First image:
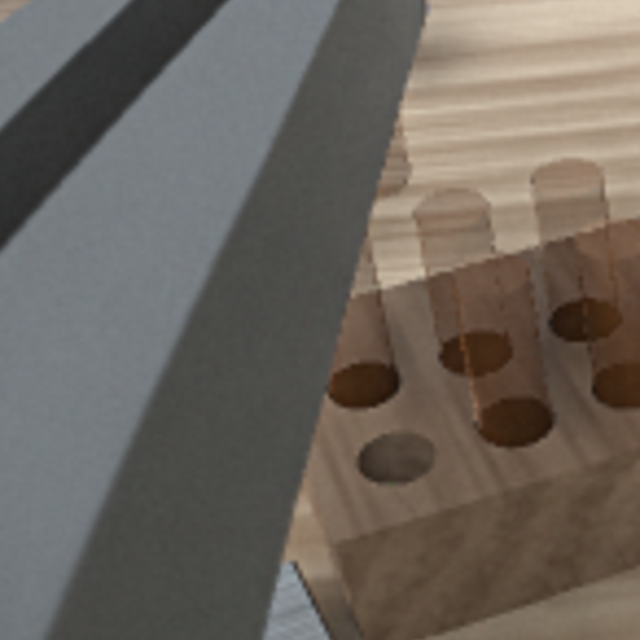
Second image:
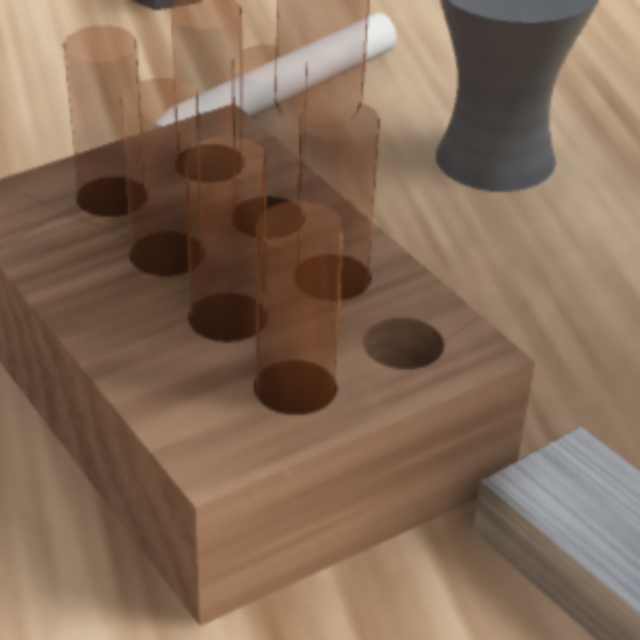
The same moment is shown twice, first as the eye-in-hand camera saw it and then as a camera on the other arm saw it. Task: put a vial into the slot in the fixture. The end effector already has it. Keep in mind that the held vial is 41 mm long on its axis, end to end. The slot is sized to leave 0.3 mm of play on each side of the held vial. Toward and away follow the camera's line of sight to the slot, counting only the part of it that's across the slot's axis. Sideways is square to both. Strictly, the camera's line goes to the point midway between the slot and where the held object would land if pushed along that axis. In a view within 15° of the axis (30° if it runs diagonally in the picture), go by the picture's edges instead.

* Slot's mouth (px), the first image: [396, 457]
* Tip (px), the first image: [372, 182]
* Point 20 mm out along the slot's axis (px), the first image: [365, 326]
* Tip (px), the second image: [318, 107]
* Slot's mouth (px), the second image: [403, 343]
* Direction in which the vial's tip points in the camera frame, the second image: [0.00, 0.71, 0.70]
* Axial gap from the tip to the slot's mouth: 32 mm
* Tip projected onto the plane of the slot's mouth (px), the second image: [309, 346]
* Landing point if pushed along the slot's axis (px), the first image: [415, 398]

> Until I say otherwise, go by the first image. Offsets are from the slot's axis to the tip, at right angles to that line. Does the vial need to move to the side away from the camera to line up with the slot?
No

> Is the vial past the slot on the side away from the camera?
Yes

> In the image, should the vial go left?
Yes

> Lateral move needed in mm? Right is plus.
-4 mm

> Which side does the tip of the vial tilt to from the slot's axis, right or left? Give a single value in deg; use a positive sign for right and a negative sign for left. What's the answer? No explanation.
0
